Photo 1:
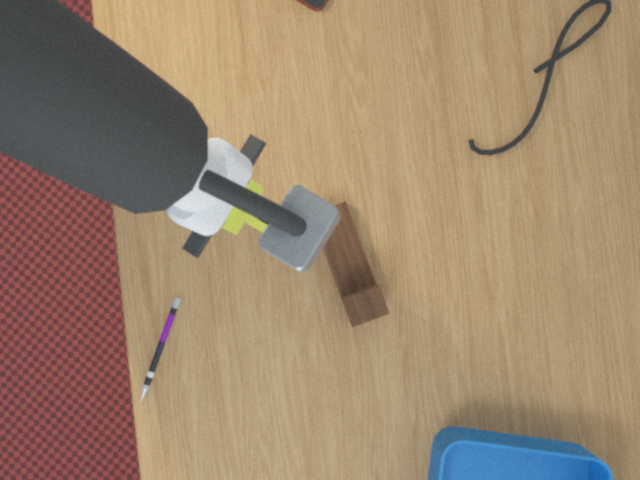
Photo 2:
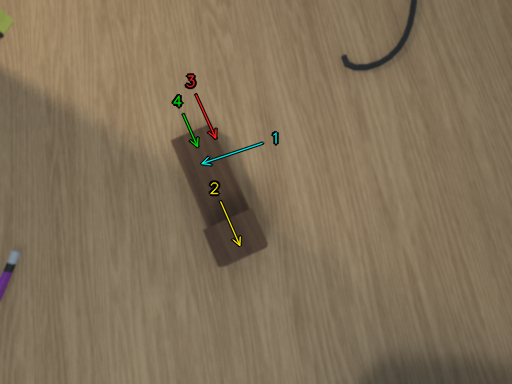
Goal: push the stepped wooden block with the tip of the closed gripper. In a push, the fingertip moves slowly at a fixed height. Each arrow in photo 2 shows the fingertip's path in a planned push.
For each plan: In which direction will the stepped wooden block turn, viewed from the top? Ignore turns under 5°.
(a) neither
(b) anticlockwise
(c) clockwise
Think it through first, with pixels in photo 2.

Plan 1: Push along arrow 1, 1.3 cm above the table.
Center of mass: (224, 208)
Path: (262, 143) to (202, 163)
Looking along the push, its line passes 4.9 cm right of the center of mass.
Pushing on the right turns it counterclockwise.
Answer: b
